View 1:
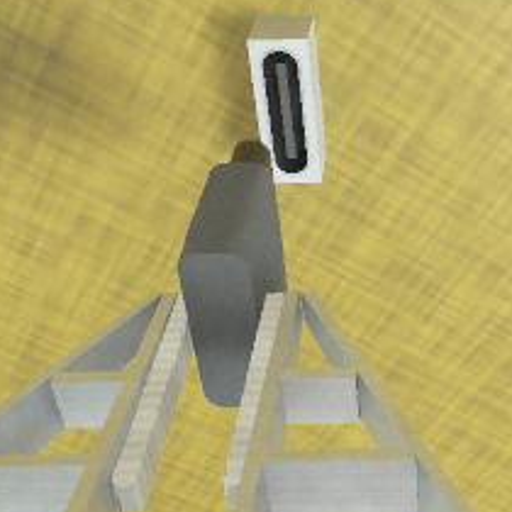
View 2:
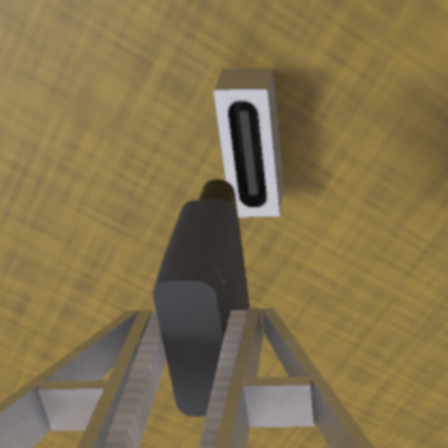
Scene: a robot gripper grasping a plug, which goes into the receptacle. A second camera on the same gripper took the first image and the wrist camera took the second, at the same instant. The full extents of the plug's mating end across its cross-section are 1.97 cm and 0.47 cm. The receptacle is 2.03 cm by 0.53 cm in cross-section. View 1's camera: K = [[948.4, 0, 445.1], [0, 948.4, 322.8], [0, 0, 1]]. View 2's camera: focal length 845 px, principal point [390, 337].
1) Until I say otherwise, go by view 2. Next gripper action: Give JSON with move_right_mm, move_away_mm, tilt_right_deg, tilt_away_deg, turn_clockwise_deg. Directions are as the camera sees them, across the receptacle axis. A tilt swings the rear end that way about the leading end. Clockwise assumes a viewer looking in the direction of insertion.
{"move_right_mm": 0.0, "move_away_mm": 0.1, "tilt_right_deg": 0, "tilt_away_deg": 0, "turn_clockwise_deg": 0}
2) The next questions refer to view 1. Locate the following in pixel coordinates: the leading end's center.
[260, 207]
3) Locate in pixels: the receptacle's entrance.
[285, 114]
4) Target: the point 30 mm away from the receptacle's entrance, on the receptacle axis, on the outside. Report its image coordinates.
[258, 213]
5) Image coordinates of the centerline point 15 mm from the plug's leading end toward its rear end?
[242, 271]
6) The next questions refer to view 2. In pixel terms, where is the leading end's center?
[226, 238]
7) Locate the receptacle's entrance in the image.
[248, 156]
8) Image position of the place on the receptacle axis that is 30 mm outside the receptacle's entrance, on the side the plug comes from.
[224, 244]
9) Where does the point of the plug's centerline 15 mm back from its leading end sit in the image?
[210, 296]
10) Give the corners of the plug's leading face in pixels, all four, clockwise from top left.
[200, 178], [234, 178], [249, 293], [218, 293]
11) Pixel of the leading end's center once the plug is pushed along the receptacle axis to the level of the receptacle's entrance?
[248, 156]
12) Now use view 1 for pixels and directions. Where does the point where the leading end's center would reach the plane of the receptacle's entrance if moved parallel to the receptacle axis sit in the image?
[285, 115]
